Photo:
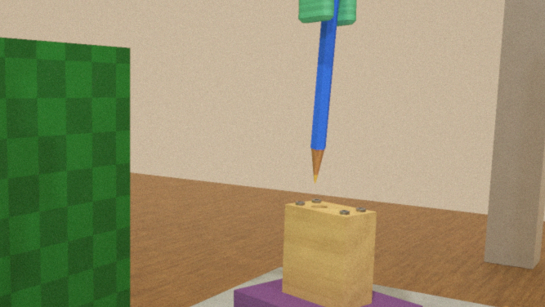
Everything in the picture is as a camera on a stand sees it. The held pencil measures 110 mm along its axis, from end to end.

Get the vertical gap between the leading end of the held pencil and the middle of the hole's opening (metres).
0.0106 m

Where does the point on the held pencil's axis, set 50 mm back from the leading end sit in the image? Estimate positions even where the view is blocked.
(323,88)

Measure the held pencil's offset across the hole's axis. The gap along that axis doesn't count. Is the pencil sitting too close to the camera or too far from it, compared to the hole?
Too far

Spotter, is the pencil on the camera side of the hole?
No

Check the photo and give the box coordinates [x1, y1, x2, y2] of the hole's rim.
[310, 205, 328, 208]

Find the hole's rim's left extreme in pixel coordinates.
(310,206)

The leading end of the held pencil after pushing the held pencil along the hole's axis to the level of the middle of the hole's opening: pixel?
(314,202)

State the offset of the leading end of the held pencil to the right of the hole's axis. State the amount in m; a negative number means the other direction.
-0.0029

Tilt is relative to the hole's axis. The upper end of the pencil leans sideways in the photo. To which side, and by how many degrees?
Right, 3°

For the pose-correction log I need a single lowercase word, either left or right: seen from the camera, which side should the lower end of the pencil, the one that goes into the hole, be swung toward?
right

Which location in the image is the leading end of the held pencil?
(314,183)

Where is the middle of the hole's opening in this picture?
(319,206)

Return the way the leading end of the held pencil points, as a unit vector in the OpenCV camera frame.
[-0.05, 0.95, 0.31]

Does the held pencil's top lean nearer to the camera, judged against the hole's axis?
Yes

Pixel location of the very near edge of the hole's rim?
(319,208)
